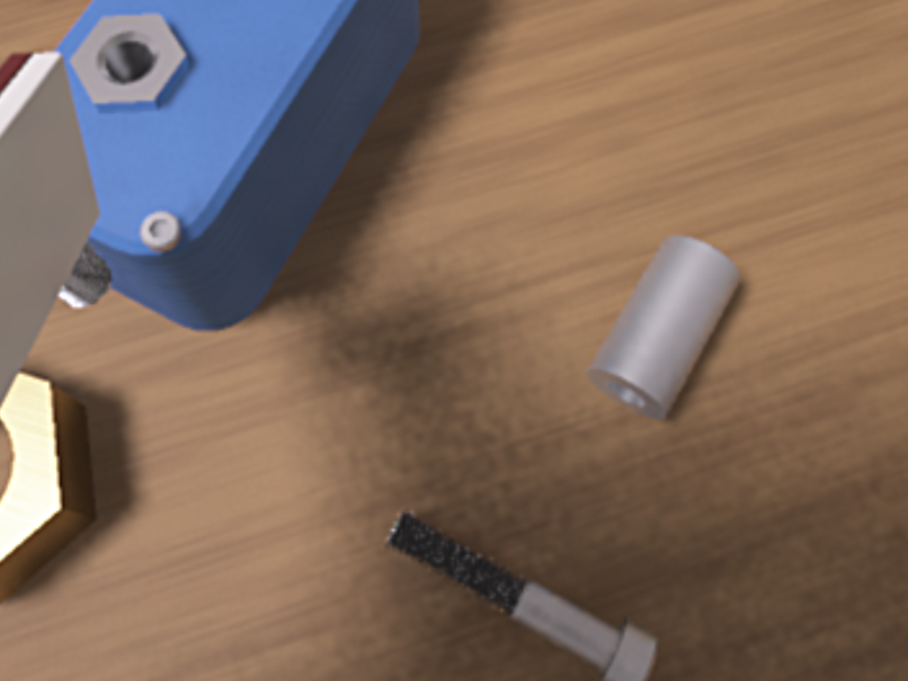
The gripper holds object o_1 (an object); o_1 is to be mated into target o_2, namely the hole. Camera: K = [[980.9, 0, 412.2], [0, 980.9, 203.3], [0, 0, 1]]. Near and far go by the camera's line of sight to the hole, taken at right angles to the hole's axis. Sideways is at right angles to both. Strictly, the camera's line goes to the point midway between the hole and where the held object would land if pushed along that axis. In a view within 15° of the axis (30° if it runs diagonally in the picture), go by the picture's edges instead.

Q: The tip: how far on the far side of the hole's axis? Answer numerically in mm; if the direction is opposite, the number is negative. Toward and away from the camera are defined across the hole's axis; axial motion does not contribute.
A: -36.1
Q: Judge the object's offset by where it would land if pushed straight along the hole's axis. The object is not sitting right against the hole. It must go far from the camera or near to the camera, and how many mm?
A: Far from the camera, by 36.1 mm.
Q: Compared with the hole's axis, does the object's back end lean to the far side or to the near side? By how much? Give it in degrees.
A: 0 degrees
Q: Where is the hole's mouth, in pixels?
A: (127, 57)
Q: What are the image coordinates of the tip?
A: (85, 281)
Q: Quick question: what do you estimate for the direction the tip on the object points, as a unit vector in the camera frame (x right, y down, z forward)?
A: [0.03, 0.40, 0.92]
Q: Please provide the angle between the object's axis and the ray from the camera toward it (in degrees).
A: 27
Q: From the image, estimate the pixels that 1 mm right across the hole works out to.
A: 5.9
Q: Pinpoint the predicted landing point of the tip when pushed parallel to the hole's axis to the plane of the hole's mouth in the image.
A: (106, 301)
